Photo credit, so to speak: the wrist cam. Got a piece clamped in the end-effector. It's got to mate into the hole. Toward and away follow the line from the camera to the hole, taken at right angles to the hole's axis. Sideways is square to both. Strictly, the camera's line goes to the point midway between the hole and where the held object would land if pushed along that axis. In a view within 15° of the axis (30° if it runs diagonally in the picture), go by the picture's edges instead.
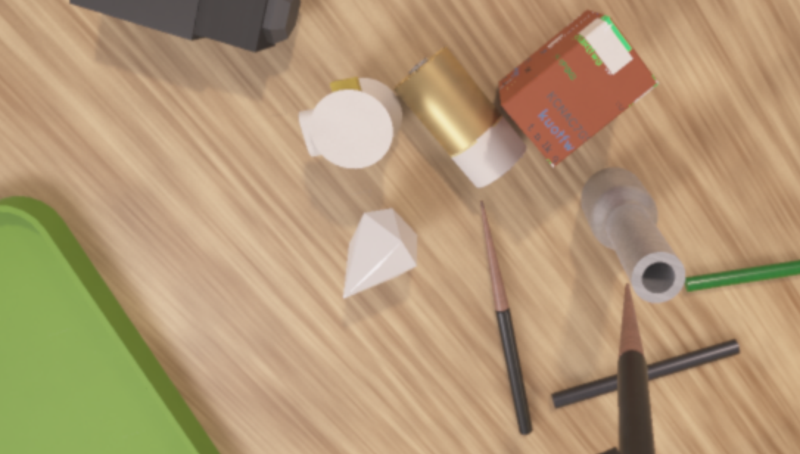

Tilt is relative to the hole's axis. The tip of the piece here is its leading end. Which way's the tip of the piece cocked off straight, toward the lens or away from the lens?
Away

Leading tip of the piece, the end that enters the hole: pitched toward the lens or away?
Away

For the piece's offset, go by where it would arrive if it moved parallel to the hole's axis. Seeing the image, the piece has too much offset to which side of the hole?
The left

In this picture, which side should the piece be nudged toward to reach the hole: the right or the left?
It should be nudged toward the right.

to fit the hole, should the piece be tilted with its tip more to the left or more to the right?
left

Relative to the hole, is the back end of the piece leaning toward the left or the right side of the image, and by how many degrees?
Toward the left side, 7 degrees

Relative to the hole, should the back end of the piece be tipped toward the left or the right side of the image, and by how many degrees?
Toward the right side, 7 degrees

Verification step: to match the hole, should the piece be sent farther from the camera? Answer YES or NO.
YES
